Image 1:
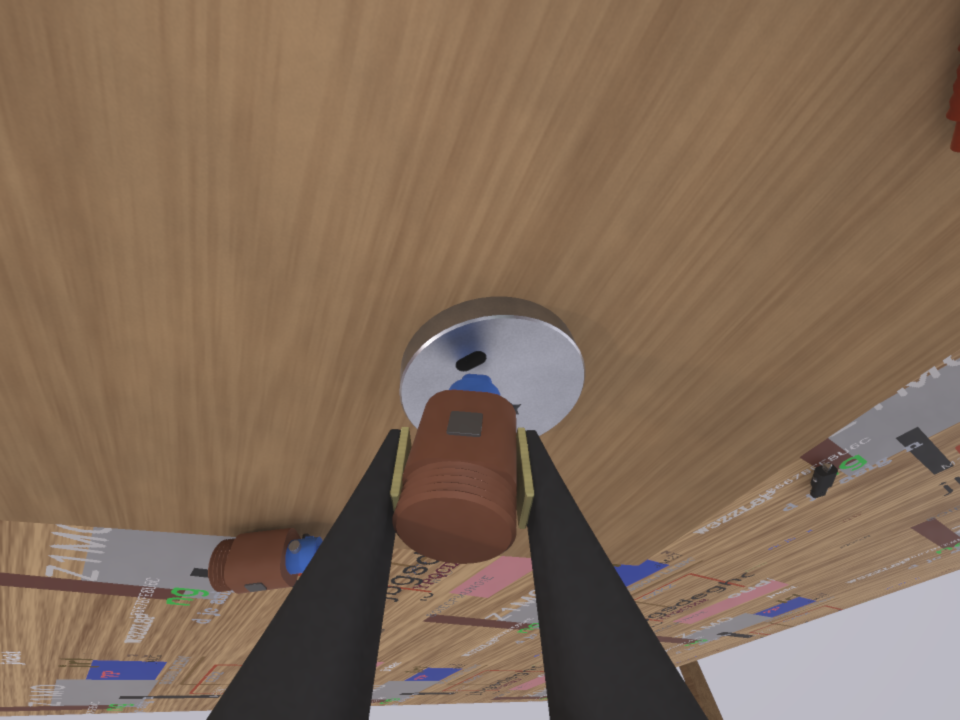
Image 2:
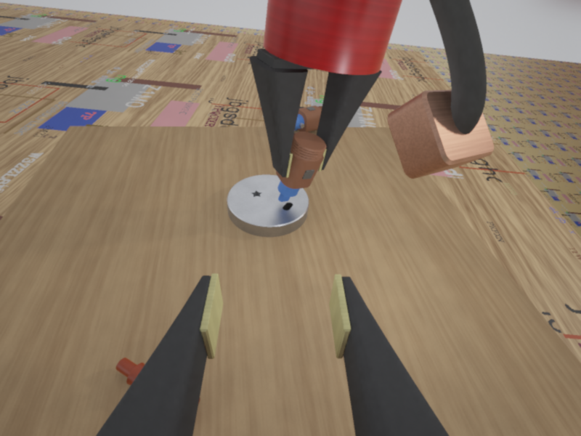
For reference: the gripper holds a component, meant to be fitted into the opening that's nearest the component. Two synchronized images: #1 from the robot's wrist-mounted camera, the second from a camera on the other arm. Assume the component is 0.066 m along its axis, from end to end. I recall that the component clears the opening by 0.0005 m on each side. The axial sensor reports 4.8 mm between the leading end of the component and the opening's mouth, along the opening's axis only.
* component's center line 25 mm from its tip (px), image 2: (292,179)
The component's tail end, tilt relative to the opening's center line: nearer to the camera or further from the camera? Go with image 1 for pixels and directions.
nearer
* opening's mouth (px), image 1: (471,361)
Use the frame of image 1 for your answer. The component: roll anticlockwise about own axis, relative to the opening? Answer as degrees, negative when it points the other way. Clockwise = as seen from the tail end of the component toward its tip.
-32
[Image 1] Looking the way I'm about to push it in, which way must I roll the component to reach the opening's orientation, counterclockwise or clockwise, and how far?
Counterclockwise, 32°.
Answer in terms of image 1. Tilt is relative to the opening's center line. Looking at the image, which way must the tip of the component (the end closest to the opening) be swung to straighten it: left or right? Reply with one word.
left
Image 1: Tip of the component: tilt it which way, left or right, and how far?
10° to the left
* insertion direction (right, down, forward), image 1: [-0.12, -0.64, 0.76]
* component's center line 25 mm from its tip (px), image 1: (470,421)
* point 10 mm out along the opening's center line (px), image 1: (473,379)
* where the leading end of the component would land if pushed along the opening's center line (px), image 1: (475,371)
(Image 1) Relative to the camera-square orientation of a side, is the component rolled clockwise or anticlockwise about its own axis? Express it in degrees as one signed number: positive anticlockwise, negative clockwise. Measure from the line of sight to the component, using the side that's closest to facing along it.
5
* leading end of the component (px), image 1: (476,380)
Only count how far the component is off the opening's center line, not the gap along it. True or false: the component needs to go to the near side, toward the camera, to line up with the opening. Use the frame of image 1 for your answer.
True
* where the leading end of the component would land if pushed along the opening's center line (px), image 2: (283,203)
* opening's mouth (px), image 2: (287,206)
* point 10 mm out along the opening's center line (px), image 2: (288,197)
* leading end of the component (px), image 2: (283,199)
